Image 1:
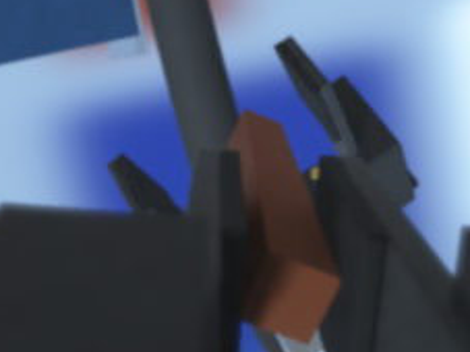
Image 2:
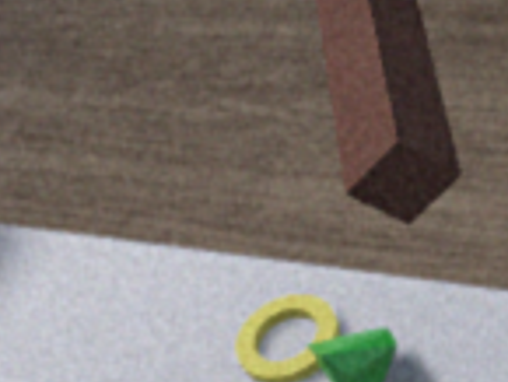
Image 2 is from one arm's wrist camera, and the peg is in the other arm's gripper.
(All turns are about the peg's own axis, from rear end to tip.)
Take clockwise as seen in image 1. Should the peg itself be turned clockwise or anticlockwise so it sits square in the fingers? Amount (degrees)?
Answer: 20.0 deg anticlockwise
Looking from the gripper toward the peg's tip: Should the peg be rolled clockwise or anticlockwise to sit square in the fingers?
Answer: Anticlockwise
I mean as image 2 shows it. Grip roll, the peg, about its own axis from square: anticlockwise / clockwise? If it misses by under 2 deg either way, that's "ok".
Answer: Anticlockwise
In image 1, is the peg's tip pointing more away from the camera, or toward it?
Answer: Away
